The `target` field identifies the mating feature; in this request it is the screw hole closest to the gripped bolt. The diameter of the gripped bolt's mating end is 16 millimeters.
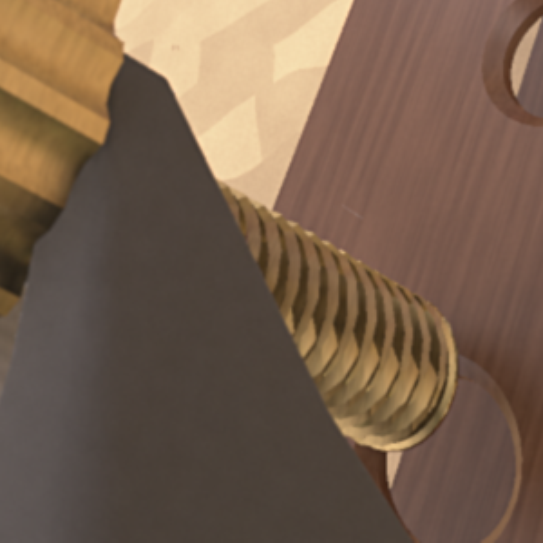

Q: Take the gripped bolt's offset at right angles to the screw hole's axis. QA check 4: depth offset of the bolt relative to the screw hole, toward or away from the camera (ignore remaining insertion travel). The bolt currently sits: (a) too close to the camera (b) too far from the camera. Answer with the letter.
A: b

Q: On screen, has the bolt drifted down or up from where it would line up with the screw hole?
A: Up

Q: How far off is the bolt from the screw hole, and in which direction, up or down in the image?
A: 5.5 mm up

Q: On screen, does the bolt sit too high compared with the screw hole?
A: Yes
